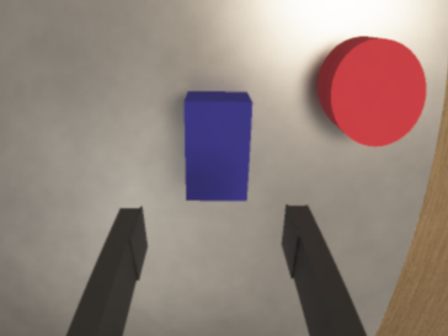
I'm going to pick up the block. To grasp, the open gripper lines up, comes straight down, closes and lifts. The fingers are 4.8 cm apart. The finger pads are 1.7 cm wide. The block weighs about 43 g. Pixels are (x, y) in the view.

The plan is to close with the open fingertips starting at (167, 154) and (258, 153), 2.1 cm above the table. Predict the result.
It's held firmly, and lifts cleanly.
